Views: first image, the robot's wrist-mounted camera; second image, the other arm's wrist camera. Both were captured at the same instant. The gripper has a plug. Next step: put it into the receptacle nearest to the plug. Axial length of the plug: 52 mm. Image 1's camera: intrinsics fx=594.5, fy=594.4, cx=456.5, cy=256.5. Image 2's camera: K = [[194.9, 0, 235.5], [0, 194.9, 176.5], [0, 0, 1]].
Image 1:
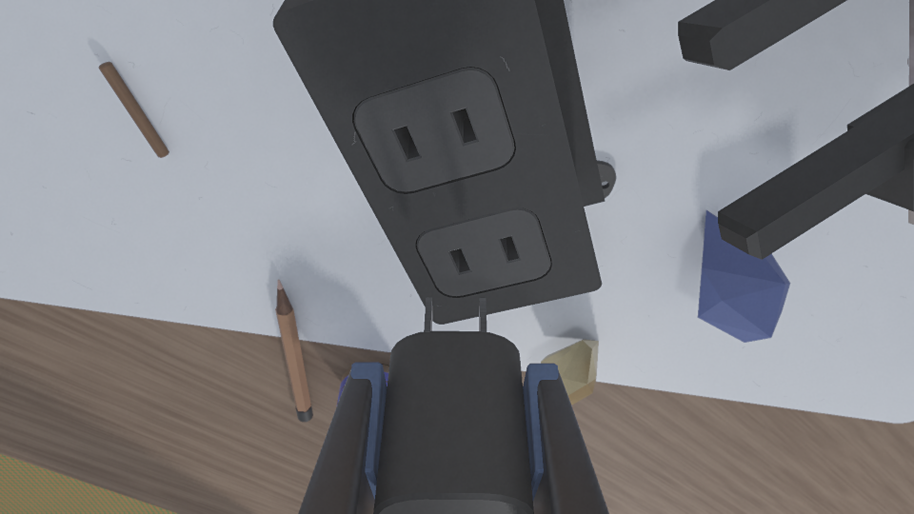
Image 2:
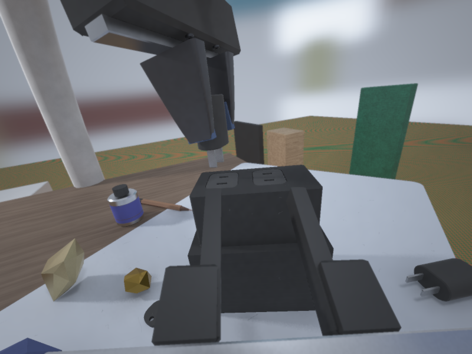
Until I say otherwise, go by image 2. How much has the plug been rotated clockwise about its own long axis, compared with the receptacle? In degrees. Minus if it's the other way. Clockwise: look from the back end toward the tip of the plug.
19
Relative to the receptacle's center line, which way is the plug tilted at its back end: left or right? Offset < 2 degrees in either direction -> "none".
none
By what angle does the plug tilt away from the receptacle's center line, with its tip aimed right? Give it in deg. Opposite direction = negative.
1
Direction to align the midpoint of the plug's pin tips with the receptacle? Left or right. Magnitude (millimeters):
Right, 2.9 mm
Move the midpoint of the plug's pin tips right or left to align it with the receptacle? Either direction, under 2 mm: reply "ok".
Right
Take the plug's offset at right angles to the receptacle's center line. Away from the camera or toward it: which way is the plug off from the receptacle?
away
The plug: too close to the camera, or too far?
Too far
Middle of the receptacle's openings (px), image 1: (484, 255)
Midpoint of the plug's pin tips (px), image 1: (455, 305)
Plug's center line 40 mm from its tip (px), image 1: (454, 460)
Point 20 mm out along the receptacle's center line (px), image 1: (487, 317)
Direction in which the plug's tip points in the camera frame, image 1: [0.01, -0.69, 0.73]
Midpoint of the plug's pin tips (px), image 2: (217, 164)
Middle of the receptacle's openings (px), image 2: (222, 179)
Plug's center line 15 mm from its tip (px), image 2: (214, 146)
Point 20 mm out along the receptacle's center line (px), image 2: (219, 155)
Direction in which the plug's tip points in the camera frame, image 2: [0.11, 0.92, 0.38]
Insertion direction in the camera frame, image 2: [0.10, 0.92, 0.38]
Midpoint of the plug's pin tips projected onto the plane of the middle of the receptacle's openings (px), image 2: (218, 175)
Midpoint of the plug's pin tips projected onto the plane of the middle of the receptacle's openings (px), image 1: (455, 276)
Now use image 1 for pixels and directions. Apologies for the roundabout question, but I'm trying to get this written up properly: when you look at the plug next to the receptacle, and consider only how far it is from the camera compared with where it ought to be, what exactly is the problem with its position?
It's too far from the camera
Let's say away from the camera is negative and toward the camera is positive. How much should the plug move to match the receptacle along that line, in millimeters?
+6.7 mm
